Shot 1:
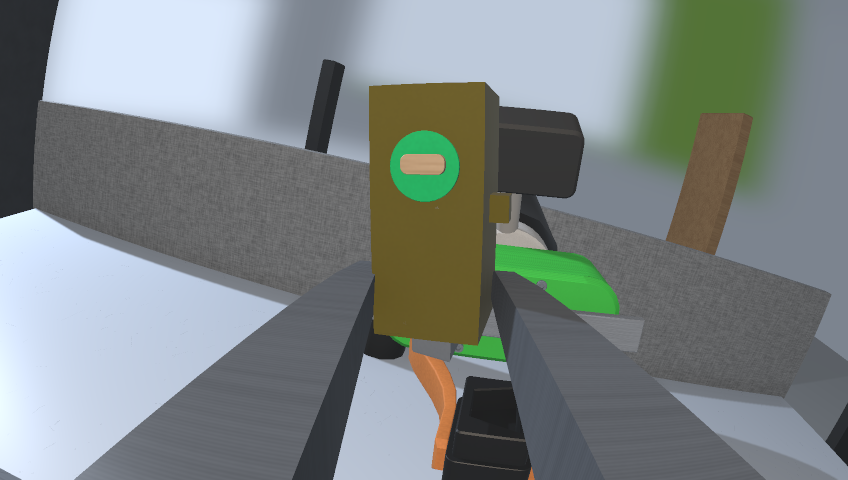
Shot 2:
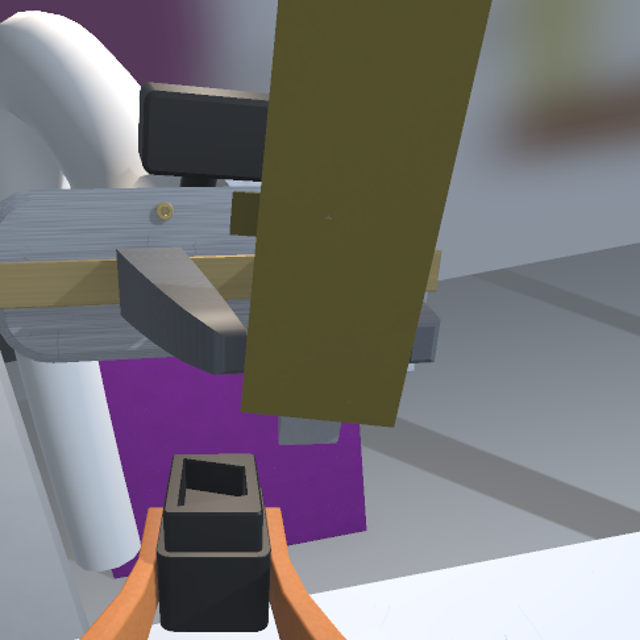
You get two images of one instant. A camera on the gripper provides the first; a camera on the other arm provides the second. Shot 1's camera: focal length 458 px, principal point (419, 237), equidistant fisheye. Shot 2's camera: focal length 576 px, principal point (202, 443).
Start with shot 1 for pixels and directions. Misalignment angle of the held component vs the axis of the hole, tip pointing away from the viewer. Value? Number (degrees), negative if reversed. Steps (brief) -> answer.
If it were straight, the held component would be seen about 62° from end-on
It's seen about 65° from end-on
Its rear end leans 65 - 62 = 3° away from the viewer, so its tip points toward the viewer
=> -3
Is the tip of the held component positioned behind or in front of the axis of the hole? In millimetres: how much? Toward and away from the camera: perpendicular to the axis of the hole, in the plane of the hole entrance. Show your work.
Shot 1: tip at (437, 345), hole at (496, 405)
Shot 2: tip at (306, 428), hole at (213, 480)
Let g be the gap along the axis, d the offset away from shot 1's camera, and s the offset to the right in shot 1
s ≈ -16.1 mm
In shot 1 it looks 11.6 mm out along the axis: 0.83 g + 0.56 d + 0.05 s = 11.6
In shot 2 it looks 8.7 mm out along the axis: 0.89 g - 0.45 d - 0.01 s = 8.7
Solving: g = 11.9 mm, d = 4.5 mm
=> 4.5 mm behind
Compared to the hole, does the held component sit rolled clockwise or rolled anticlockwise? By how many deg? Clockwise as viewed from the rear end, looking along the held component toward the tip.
5° clockwise
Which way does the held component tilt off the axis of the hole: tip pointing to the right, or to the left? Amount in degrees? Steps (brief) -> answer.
Tip at (437, 345)
50 mm back along its center line: (439, 131)
If it were straight, that would be at (456, 132)
The difference has a component of 18.0 px to the left
At about 4.64 px/mm, that's 18.0 / 4.64 = 3.9 mm
Its rear end leans asin(3.9 / 50) = 4° that way, so its tip points to the right
=> 4° right
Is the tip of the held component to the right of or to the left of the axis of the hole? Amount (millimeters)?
16.1 mm left
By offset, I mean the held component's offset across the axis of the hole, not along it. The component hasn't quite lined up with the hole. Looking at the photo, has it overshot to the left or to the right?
It has overshot to the left.
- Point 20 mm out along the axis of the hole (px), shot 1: (509, 332)
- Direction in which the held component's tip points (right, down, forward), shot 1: [0.00, 0.98, 0.20]
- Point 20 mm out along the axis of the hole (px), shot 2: (212, 377)
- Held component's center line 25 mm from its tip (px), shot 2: (328, 281)
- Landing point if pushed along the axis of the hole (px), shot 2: (302, 489)
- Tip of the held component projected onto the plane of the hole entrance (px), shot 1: (433, 386)
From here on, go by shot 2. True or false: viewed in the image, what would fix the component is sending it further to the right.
False
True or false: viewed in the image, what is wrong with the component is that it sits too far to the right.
True
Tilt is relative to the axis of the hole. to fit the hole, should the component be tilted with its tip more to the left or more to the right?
right
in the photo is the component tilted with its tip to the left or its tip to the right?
left
